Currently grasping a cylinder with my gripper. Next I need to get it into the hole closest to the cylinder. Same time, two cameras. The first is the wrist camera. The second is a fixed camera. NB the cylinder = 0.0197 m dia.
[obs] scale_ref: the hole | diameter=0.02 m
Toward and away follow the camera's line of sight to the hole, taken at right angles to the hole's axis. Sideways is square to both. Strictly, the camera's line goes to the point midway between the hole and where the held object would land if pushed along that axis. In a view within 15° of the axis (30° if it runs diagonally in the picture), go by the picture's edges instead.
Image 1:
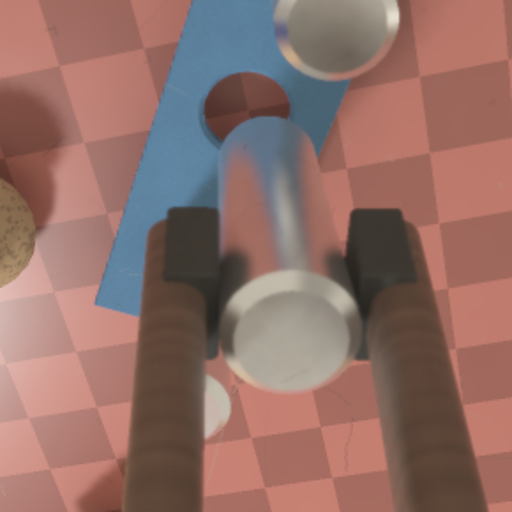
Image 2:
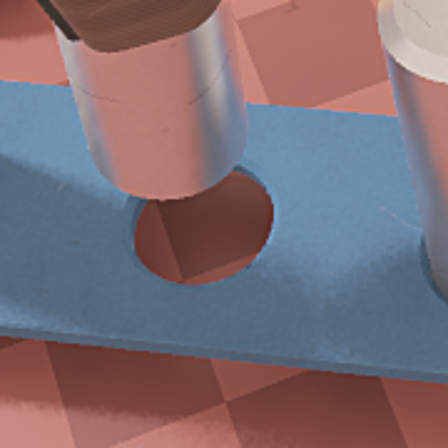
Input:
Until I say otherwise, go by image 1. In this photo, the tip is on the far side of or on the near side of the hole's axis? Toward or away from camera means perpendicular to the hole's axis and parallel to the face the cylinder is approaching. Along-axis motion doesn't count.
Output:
near side
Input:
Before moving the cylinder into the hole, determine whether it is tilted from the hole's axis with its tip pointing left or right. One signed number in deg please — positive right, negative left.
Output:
-1.4
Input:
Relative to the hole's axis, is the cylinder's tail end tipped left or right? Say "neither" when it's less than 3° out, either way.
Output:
neither
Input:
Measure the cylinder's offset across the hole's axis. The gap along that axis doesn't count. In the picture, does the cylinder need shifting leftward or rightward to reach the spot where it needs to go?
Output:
It needs shifting leftward.
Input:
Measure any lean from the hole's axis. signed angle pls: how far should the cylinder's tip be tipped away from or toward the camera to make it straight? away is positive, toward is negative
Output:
-6.2°
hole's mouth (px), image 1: (246, 114)
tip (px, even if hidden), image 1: (266, 158)
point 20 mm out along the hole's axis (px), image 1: (247, 154)
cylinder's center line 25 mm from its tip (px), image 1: (273, 208)
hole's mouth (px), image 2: (200, 217)
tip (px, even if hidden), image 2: (170, 140)
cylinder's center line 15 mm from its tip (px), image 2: (155, 71)
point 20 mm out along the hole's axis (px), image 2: (167, 137)
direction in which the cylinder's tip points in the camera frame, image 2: [-0.06, 0.54, 0.84]
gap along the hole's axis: 24.5 mm
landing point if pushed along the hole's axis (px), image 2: (211, 238)
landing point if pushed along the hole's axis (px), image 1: (263, 109)
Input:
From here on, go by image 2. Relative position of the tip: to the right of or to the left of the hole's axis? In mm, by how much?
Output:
0.2 mm right
